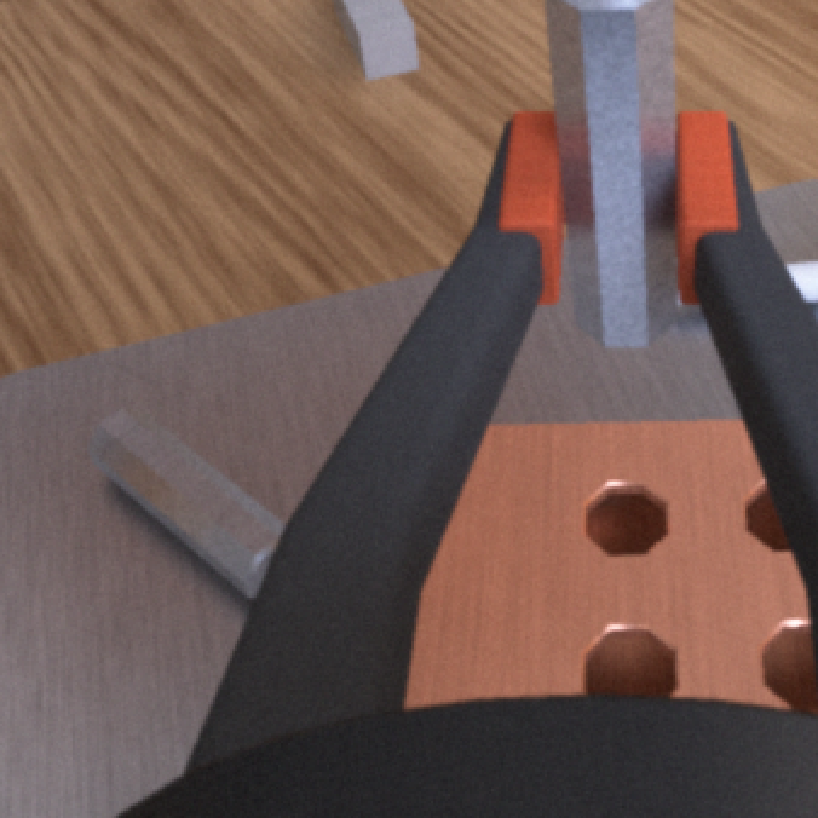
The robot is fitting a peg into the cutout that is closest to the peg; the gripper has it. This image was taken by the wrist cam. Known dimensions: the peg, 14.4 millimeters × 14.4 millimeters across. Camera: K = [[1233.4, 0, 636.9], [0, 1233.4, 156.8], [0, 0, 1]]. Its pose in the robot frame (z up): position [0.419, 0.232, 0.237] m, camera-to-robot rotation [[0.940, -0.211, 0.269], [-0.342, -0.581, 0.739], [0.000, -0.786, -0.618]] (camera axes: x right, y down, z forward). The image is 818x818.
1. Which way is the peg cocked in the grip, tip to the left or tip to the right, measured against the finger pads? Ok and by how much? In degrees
2° right
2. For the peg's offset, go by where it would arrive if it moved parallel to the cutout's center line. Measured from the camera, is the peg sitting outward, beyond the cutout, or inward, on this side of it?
Outward
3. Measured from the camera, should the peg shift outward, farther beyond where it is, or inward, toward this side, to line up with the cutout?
Inward
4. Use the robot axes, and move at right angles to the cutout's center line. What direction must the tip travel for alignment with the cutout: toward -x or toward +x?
-x
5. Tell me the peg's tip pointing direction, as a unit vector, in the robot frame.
[0.05, 0.05, -1.00]
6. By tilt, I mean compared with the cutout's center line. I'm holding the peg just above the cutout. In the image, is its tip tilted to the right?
Yes
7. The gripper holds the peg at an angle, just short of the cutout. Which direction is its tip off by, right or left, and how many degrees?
Right, 2 degrees
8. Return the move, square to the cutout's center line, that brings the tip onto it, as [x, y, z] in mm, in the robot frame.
[-2.1, -6.2, 0.0]
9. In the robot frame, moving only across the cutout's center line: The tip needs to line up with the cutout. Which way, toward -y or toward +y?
-y
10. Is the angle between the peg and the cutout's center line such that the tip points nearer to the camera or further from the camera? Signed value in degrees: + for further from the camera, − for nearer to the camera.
3
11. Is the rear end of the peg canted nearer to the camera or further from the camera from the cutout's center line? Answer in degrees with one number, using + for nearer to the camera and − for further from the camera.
3
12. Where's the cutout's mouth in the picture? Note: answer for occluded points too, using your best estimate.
(630,669)
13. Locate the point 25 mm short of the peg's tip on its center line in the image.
(620,183)
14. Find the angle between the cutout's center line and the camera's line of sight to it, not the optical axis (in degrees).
29
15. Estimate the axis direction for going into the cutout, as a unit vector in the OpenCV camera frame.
[0.00, 0.79, 0.62]
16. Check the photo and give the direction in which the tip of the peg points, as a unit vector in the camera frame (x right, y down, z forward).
[0.03, 0.75, 0.66]
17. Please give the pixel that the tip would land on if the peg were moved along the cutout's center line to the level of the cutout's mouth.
(629,636)
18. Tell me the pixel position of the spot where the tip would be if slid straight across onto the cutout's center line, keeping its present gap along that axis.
(627,346)
